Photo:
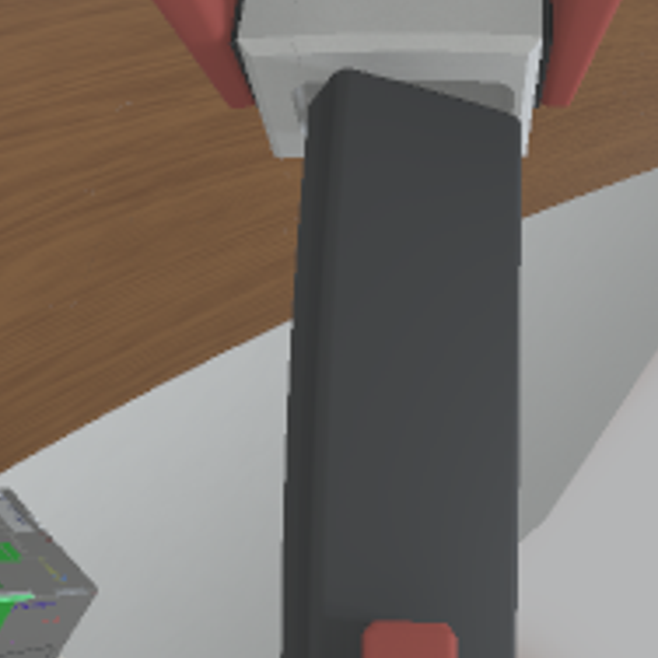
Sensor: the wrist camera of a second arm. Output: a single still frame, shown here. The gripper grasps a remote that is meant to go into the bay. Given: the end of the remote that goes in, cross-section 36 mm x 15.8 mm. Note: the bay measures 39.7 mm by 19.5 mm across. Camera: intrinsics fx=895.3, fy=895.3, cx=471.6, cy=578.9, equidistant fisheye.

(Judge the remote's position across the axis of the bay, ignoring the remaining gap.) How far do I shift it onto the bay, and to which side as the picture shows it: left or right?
2.1 mm to the left
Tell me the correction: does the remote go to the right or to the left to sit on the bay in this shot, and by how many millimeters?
To the left, 2.1 millimeters
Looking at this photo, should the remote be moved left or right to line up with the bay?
It should be moved left.
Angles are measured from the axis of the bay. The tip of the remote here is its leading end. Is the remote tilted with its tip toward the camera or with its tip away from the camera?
It's tilted 6° with its tip toward the camera.
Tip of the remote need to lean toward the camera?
No
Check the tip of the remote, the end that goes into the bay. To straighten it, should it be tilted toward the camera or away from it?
Away from it
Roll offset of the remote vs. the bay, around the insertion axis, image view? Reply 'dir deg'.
cw 29
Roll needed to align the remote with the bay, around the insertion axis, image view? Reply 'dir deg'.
ccw 29
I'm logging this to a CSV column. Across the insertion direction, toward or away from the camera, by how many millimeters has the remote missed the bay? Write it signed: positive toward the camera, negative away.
4.1
